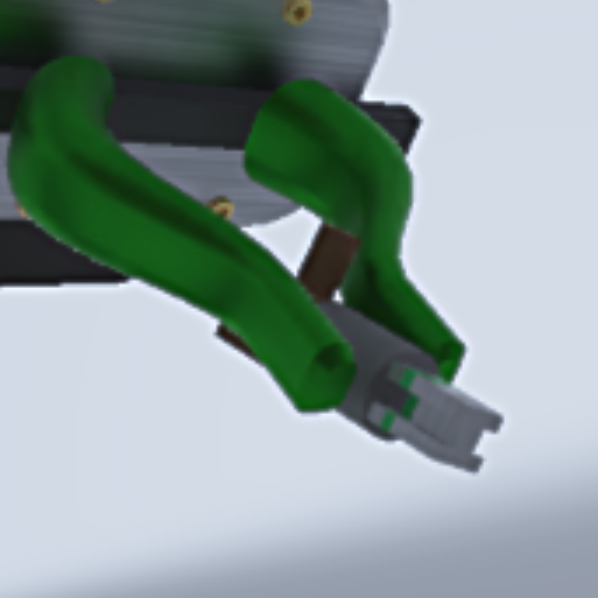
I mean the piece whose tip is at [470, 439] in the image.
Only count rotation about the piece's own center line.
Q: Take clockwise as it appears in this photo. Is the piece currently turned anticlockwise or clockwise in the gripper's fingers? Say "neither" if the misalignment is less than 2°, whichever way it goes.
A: clockwise
